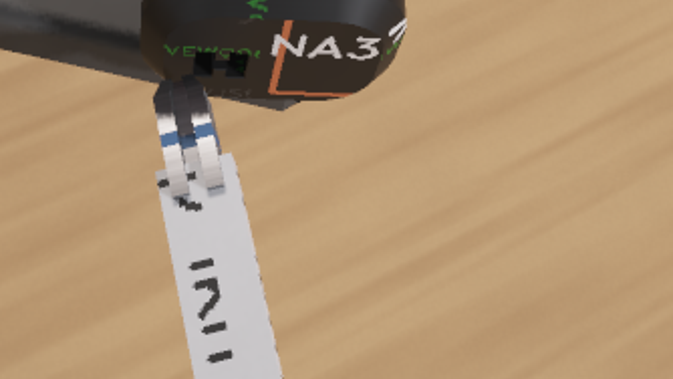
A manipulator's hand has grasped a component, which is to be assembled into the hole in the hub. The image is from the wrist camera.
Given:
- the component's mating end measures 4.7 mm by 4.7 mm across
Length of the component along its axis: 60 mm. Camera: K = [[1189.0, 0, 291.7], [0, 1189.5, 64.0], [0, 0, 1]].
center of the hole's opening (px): (220, 65)
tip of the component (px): (178, 83)
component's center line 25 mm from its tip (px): (232, 344)
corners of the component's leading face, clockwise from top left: (161, 81), (190, 73), (195, 85), (167, 92)
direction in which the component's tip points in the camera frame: [-0.22, -0.88, 0.42]
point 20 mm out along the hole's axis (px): (218, 268)
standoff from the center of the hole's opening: 2.1 mm
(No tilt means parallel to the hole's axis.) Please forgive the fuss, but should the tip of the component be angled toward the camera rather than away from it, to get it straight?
No
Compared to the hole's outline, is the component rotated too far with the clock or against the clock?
against
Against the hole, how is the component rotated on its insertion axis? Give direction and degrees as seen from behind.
Anticlockwise 13°
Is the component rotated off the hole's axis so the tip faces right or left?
left
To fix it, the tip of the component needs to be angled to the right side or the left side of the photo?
It needs to be angled to the right side.
